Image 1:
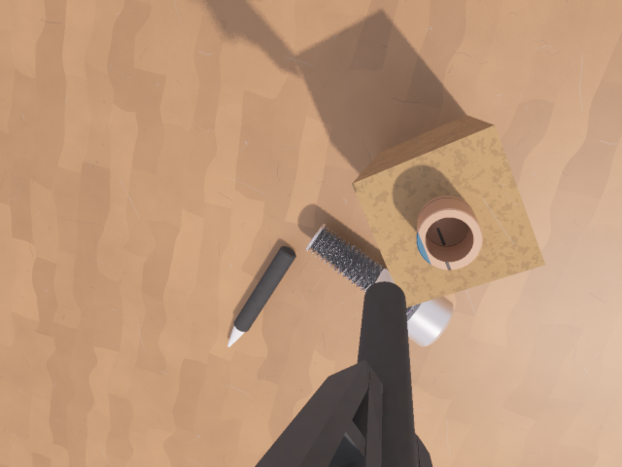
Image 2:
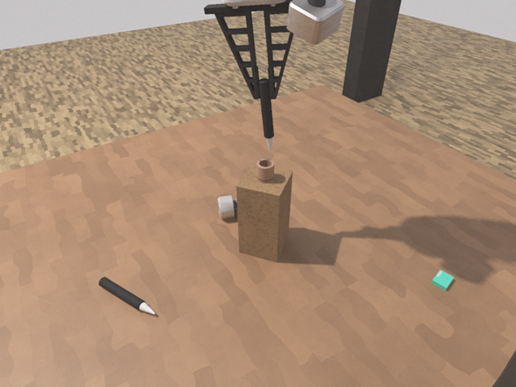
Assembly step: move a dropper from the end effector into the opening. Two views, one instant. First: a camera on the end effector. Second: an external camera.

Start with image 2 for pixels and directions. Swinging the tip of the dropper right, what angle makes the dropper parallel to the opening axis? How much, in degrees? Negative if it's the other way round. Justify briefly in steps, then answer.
Tip at (270, 150)
50 mm back along its center line: (266, 110)
If it were straight, that would be at (271, 109)
The difference has a component of 4.9 px left
At about 0.94 px/mm, that's 4.9 / 0.94 = 5.2 mm
Its tail end leans asin(5.2 / 50) = 6° that way, so its tip points right
So: -6

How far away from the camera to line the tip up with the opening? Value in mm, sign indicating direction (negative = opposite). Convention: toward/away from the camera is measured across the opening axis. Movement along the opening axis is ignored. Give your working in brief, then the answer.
Image 2: tip at (270, 150), opening at (265, 163)
Image 1: tip at (385, 271), opening at (449, 240)
Let g be the gap along the axis, d the offset away from image 2's camera, and s the offset to the right in image 2
s ≈ 5.2 mm
In image 2 it looks 14.8 mm out along the axis: 0.84 g + 0.55 d = 14.8
In image 1 it looks -20.4 mm across the axis (right is positive): -0.87 d - 0.49 s = -20.4
Solving: g = 4.2 mm, d = 20.5 mm
So: -20.5

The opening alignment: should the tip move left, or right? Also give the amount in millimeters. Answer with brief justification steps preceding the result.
Tip at (270, 150), opening at (265, 163)
Gap along the axis ≈ 4.2 mm
Pushed straight in, it lands at (270, 153)
Its miss has a component of 4.6 px right
Scale that way ≈ 0.89 px/mm
Offset = 4.6 / 0.89 = 5.2 mm
So: 5.2 mm left

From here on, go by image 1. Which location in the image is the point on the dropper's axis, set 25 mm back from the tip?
(384, 310)

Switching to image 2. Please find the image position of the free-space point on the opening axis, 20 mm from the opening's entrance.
(265, 147)

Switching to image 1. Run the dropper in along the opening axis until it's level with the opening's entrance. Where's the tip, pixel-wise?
(386, 266)

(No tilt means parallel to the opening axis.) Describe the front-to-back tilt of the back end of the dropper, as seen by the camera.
Leaning away from the camera

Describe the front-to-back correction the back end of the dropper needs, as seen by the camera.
Leaning toward the camera
